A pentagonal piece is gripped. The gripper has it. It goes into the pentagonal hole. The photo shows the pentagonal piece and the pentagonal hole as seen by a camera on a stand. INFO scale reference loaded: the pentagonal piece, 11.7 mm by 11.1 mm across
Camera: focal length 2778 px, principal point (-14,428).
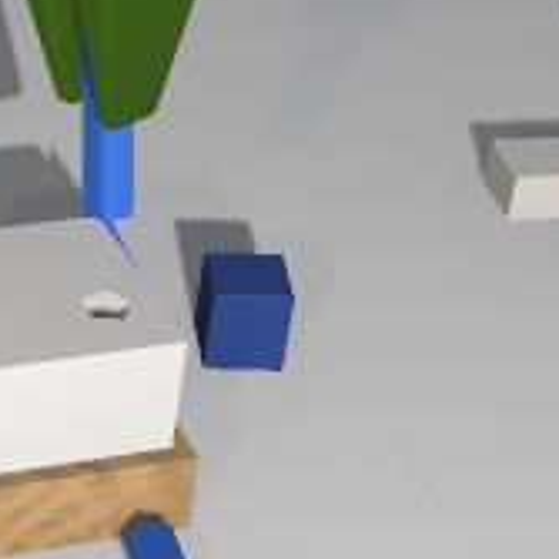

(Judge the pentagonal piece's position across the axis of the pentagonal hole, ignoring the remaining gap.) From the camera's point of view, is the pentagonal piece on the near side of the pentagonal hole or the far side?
The near side.
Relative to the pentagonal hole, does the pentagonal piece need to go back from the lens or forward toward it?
Back from the lens, 8 mm.
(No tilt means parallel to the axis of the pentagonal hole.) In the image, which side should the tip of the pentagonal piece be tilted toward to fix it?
Left
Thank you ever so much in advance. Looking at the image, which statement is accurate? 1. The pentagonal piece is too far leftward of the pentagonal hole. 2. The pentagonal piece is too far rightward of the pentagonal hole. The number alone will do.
1
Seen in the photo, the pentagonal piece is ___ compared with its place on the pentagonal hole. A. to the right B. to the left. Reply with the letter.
B
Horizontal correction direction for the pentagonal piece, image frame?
right
